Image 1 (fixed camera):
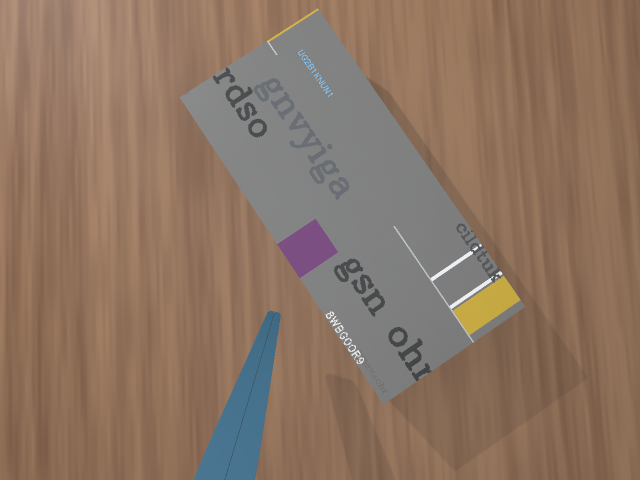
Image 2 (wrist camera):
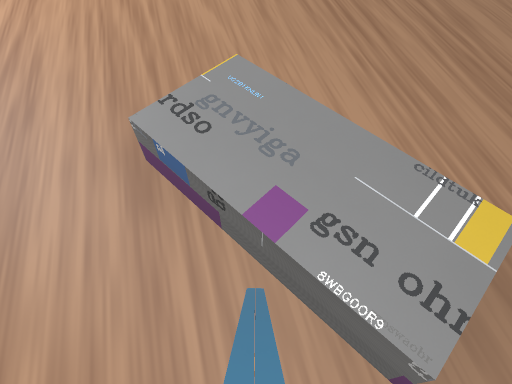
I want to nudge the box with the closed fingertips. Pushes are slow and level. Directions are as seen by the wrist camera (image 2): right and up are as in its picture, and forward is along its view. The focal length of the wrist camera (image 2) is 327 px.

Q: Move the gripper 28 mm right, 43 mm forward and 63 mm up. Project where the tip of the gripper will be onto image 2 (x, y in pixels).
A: (308, 148)

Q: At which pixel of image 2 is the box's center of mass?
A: (299, 185)

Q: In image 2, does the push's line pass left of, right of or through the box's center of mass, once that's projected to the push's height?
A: Through it

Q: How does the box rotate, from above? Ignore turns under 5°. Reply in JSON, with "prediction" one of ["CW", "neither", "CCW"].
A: {"prediction": "neither"}
